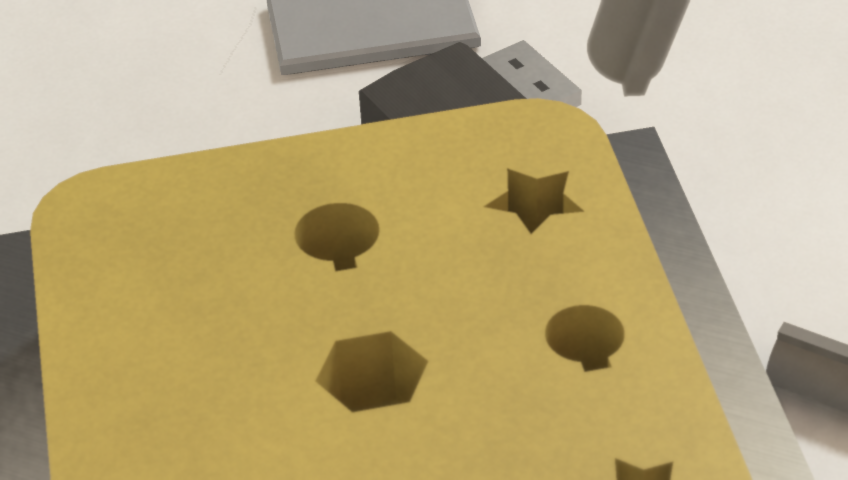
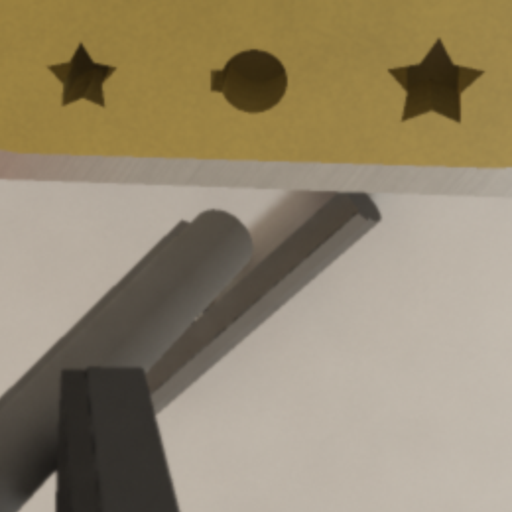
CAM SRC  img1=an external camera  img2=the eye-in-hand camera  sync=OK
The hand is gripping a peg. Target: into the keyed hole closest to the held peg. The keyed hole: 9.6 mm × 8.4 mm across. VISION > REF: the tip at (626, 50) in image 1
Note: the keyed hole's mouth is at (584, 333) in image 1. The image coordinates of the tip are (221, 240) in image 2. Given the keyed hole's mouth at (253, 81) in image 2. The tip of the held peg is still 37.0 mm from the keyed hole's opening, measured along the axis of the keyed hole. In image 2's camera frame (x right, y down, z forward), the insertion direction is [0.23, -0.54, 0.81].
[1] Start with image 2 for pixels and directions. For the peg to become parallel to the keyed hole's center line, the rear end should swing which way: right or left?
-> right
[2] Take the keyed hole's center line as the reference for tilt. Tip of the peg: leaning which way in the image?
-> Right
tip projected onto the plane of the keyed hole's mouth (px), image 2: (251, 106)
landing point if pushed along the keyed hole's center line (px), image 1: (616, 329)
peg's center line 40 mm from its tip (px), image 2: (14, 454)
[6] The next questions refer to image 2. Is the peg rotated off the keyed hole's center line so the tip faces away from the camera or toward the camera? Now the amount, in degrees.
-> toward, 9°
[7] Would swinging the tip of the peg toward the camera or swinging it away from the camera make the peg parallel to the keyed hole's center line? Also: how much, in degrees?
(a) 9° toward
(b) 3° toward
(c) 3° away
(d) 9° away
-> d
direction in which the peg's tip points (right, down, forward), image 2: [0.56, -0.55, 0.63]
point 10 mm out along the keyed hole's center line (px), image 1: (586, 265)
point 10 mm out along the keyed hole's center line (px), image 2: (246, 112)
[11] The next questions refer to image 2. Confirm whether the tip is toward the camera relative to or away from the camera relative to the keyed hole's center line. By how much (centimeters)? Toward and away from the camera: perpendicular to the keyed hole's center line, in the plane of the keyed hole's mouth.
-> away, 0.3 cm
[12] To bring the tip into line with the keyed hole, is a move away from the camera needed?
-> no
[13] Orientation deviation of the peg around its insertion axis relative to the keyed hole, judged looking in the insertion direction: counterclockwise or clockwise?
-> clockwise
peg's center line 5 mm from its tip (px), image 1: (637, 21)
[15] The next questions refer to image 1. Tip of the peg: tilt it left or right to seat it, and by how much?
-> Right by 10°
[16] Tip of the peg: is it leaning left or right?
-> Left.
